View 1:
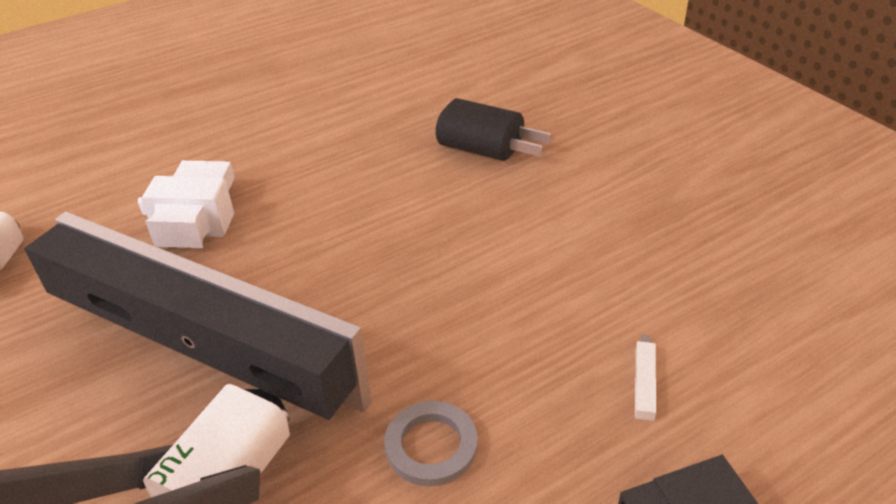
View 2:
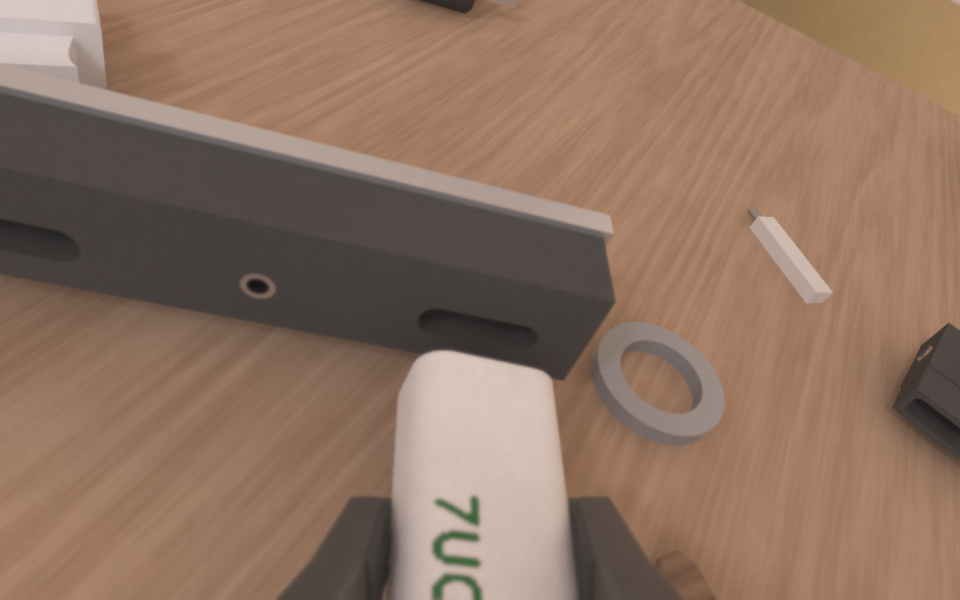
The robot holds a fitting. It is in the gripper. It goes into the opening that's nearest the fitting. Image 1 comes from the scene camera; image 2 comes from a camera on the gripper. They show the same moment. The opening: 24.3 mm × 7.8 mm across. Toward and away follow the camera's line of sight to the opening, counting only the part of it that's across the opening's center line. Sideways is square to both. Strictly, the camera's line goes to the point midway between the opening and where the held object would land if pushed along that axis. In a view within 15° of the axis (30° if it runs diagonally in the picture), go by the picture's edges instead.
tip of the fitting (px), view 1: x=269, y=395
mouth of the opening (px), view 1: x=275, y=380
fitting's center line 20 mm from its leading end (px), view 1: x=236, y=437
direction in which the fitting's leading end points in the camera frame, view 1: [0.44, -0.61, 0.66]
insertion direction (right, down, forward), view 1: [0.47, -0.60, 0.65]
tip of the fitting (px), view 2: x=473, y=359
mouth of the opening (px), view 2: x=478, y=330
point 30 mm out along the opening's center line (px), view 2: x=478, y=467
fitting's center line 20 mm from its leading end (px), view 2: x=476, y=449
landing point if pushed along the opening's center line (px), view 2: x=473, y=341
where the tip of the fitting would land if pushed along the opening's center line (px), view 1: x=277, y=386
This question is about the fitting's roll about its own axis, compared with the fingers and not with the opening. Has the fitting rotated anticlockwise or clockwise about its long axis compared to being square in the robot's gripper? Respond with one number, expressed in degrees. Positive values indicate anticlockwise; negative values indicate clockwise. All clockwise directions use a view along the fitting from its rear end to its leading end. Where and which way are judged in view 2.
-21
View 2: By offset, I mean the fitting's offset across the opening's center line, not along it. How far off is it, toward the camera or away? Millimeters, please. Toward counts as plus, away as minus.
-3.4 mm
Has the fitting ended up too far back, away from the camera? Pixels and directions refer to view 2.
Yes
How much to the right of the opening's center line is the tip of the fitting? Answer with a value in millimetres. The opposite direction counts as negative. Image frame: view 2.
-0.9
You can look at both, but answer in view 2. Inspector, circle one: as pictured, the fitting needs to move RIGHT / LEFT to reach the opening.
Right
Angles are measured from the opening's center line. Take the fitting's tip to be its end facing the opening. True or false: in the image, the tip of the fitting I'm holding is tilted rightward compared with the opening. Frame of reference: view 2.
False
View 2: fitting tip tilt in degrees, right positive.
-2
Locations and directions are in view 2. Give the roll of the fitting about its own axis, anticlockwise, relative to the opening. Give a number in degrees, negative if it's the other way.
-4
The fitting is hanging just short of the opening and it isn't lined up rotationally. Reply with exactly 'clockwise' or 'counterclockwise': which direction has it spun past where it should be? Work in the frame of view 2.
clockwise
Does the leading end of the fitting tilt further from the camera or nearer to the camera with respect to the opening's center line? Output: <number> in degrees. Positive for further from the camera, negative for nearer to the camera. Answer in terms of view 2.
0
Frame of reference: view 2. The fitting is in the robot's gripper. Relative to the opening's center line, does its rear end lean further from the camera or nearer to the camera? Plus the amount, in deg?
0°
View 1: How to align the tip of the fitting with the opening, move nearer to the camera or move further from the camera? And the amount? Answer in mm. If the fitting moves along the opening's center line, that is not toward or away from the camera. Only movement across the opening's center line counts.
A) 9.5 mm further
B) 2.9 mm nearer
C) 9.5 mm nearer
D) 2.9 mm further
B
